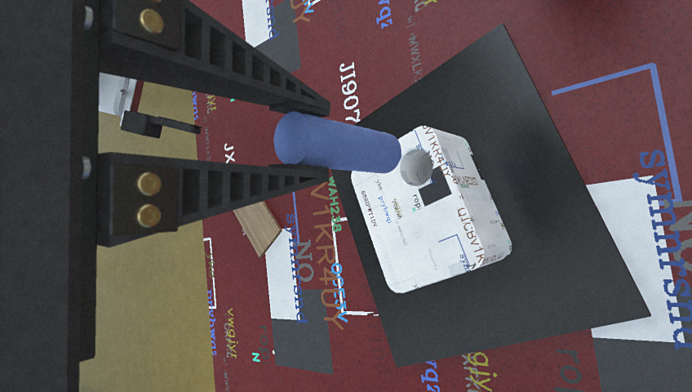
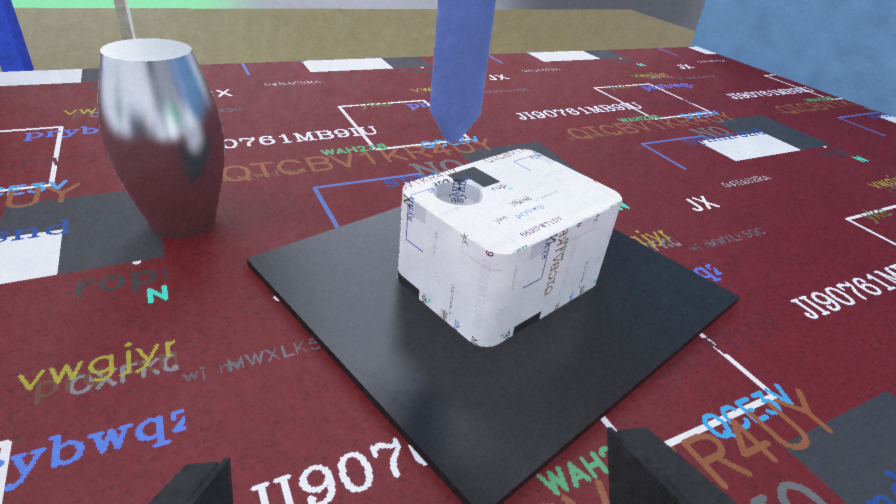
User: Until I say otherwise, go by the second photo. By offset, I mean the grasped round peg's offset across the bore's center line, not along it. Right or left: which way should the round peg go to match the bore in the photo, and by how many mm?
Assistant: Right, 5.5 mm
